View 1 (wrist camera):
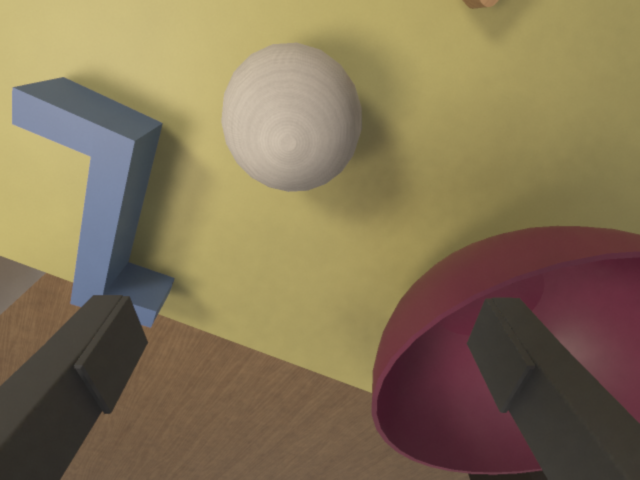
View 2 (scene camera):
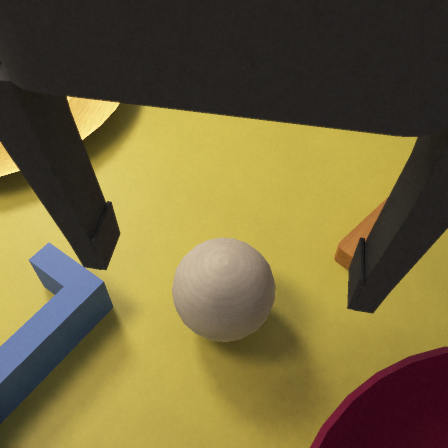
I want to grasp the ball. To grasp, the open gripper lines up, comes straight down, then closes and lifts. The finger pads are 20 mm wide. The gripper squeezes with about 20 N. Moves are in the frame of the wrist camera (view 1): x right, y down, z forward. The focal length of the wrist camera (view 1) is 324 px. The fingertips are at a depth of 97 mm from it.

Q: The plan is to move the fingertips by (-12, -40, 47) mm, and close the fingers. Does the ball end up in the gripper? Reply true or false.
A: false
